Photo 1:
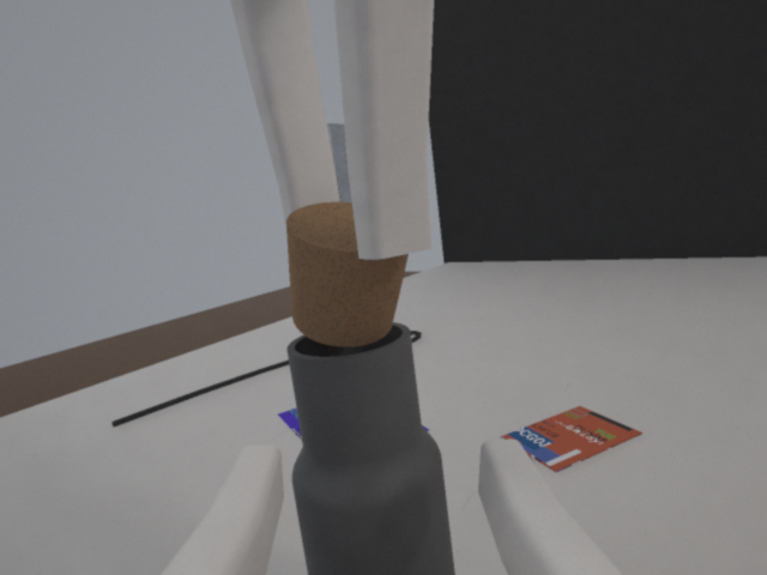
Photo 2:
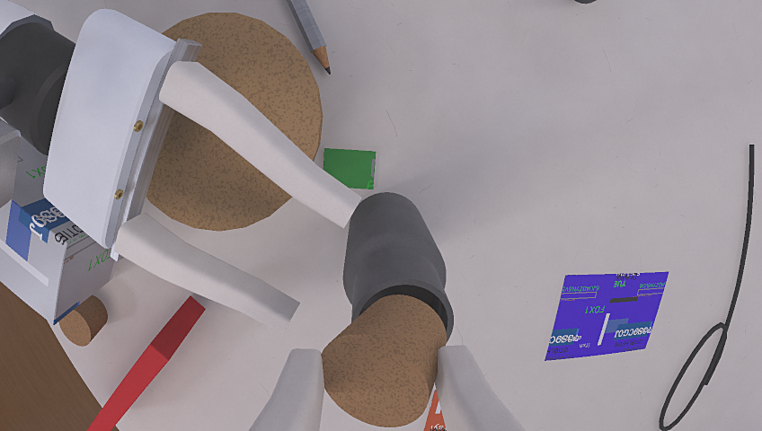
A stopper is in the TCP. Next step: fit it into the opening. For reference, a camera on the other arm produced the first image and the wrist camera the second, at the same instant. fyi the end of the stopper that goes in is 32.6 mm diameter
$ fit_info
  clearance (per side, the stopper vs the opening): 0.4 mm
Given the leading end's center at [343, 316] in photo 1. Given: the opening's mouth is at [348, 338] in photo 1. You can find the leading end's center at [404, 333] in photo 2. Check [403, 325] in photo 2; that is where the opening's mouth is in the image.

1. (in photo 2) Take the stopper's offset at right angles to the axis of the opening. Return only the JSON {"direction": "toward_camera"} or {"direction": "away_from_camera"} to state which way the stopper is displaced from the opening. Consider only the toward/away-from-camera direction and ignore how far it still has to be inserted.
{"direction": "toward_camera"}
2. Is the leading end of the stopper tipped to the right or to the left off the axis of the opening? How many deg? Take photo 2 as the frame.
23.3° right
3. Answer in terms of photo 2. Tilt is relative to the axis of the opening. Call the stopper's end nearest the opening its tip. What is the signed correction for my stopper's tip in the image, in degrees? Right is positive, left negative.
-23.3°
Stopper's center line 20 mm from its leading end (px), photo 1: [347, 257]
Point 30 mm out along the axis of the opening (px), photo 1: [335, 241]
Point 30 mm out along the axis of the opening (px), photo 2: [411, 374]
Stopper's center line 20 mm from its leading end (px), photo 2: [383, 365]
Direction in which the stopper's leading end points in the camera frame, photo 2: [0.36, -0.26, 0.90]
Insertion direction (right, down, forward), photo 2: [-0.04, -0.26, 0.96]
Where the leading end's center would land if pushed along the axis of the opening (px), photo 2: [402, 323]
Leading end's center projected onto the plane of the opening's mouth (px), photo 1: [346, 338]
